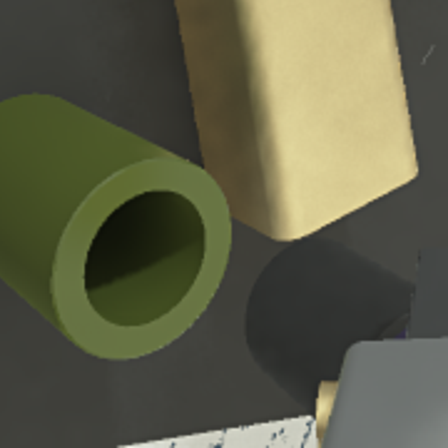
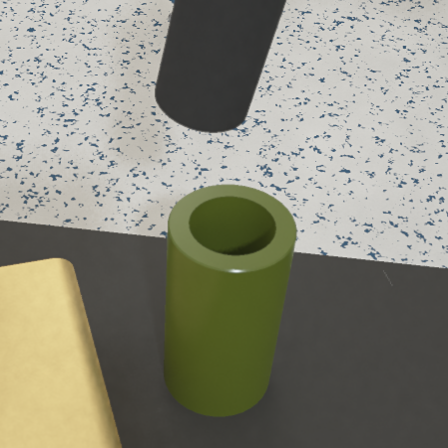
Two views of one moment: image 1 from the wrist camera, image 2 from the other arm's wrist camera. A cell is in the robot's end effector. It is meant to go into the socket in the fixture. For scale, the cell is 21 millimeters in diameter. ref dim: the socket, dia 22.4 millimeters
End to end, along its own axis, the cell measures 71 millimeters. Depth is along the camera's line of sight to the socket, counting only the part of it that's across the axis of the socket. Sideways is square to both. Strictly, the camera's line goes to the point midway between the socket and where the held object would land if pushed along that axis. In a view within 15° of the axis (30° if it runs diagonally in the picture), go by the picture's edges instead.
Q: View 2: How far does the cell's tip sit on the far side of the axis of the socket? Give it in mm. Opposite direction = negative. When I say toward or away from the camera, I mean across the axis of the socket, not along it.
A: -1.5
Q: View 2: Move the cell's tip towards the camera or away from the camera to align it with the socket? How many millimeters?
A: Away, 1.5 mm
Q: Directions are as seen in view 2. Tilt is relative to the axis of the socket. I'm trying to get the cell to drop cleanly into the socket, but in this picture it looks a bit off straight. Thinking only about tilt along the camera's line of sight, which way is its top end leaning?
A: Toward the camera
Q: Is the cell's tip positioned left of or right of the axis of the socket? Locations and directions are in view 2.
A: Left
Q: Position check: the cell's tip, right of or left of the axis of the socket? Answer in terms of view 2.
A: Left
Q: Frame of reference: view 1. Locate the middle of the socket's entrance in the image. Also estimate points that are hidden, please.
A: (147, 257)
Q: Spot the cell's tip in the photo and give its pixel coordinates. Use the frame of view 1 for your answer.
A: (308, 309)
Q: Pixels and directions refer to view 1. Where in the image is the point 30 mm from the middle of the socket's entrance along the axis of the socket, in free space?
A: (230, 312)
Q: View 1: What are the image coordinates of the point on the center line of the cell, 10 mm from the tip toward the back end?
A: (334, 327)
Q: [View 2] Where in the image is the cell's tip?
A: (201, 102)
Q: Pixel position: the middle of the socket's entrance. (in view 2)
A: (232, 224)
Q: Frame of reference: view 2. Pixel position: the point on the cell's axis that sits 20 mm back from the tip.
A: (223, 23)
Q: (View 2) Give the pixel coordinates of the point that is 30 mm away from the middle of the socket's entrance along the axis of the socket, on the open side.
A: (243, 127)
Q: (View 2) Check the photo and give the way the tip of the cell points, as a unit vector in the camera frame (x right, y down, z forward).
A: [-0.22, 0.60, 0.76]
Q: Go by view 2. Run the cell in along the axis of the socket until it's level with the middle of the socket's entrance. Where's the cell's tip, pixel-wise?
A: (193, 225)
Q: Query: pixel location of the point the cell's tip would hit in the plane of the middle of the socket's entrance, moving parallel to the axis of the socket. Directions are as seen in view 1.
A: (199, 243)
